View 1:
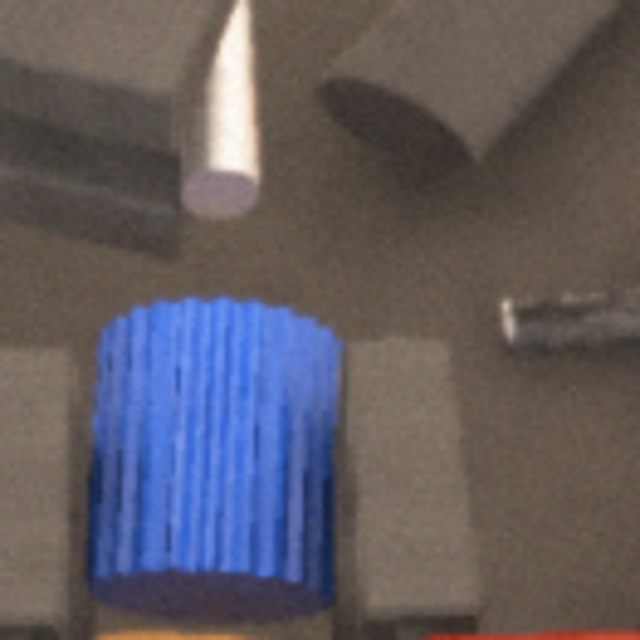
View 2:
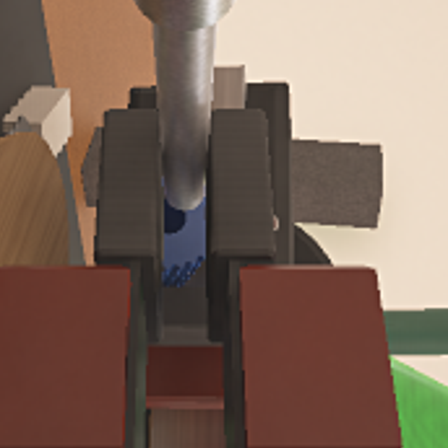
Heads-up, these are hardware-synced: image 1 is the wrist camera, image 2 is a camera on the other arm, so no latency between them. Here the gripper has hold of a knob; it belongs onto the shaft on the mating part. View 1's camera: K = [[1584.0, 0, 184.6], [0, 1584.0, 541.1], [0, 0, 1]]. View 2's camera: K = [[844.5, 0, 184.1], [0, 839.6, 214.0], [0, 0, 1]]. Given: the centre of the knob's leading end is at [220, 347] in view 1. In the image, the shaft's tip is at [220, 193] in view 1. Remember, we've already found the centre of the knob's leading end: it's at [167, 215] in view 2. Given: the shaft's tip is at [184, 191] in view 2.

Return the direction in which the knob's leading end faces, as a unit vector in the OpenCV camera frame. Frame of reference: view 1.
[0.06, -0.97, 0.26]
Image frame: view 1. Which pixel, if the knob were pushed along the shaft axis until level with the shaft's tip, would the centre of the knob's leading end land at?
[214, 216]
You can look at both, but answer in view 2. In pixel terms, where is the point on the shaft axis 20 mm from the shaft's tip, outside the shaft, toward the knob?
[184, 224]
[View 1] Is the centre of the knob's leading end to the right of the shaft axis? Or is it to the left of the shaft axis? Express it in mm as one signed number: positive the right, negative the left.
-0.5
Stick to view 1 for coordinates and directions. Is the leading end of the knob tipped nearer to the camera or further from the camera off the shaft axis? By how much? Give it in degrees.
Nearer, 12 degrees
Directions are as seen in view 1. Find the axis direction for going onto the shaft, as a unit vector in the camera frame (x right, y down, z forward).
[-0.03, -0.89, 0.45]
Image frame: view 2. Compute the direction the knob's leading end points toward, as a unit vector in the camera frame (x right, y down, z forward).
[0.21, -0.35, -0.91]
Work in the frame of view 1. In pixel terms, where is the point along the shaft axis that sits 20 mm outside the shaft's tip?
[230, 407]
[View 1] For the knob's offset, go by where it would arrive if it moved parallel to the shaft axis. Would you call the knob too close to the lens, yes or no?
No
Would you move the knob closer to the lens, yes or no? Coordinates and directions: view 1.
Yes
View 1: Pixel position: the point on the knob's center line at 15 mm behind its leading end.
[210, 533]
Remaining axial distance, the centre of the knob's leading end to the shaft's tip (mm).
12.7 mm
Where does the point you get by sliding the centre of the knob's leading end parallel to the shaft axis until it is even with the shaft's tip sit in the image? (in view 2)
[166, 193]
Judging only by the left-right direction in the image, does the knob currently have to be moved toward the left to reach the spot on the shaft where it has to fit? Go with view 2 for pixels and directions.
No
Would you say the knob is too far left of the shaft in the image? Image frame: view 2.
Yes
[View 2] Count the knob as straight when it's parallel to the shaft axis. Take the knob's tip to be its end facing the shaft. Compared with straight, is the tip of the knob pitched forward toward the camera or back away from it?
The tip is pitched back away from the camera.
